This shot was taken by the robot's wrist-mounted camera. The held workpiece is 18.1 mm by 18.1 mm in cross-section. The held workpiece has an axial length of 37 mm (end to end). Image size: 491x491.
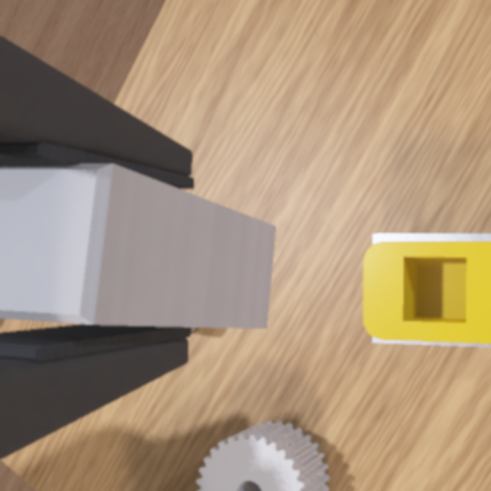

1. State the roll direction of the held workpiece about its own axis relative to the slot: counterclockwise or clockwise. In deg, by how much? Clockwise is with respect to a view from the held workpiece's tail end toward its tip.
clockwise, 1°
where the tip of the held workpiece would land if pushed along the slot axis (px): (391, 273)
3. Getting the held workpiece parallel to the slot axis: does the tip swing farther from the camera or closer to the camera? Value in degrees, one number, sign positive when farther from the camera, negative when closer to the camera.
-2
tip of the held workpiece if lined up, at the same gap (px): (304, 305)
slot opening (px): (434, 289)
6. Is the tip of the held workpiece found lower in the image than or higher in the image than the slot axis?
higher
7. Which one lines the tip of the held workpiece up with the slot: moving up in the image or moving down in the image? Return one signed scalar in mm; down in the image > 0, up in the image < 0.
6.1
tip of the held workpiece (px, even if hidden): (228, 275)
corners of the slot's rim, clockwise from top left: (403, 256), (466, 256), (466, 323), (402, 321)
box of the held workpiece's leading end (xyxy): [183, 230, 273, 323]
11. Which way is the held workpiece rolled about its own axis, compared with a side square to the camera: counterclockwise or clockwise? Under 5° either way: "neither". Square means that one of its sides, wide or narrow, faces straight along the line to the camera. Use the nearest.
counterclockwise
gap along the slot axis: 85.2 mm
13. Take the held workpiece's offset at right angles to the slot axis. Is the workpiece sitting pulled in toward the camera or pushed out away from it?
Pushed out away from the camera, 14.4 mm.
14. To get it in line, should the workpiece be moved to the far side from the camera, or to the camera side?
To the camera side, 14.4 mm.
